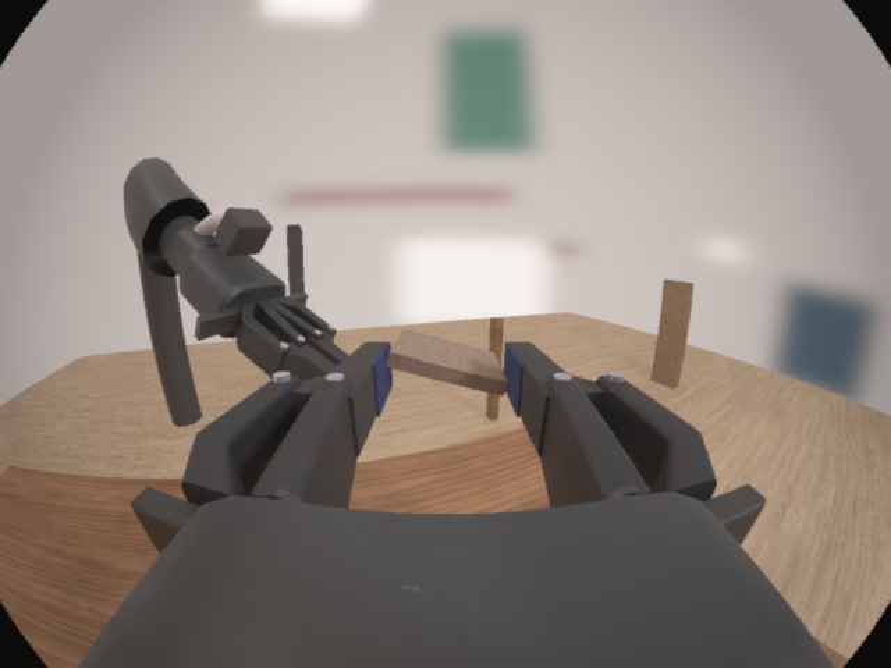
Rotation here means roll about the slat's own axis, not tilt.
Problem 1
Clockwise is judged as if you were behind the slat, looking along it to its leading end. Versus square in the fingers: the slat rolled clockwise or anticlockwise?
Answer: Clockwise
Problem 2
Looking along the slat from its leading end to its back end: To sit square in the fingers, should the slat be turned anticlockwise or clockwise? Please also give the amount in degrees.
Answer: Clockwise, 15°
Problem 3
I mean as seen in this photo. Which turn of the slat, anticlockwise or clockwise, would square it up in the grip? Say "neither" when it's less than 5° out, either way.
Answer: Anticlockwise
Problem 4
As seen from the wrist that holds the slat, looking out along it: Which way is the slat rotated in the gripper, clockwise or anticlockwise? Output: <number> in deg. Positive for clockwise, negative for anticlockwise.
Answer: 15
